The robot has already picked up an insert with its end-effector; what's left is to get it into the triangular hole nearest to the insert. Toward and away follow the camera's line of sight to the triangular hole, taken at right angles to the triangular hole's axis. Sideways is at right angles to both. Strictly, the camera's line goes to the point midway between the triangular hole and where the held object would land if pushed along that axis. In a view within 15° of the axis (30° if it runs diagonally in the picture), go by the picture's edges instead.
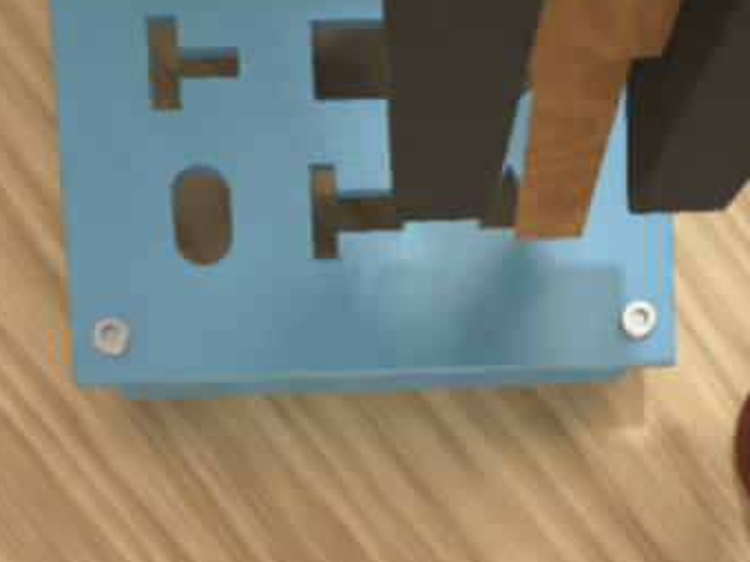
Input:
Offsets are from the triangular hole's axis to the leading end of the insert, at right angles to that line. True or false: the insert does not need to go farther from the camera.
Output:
False

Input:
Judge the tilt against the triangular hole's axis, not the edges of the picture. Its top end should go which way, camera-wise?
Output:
Away from the camera.

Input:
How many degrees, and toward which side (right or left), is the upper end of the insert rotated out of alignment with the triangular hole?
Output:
8° to the left

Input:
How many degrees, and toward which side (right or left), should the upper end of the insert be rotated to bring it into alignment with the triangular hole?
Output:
8° to the right

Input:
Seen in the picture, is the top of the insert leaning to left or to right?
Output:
left

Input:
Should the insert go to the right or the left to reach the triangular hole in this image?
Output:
The left

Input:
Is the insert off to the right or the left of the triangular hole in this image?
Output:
The right
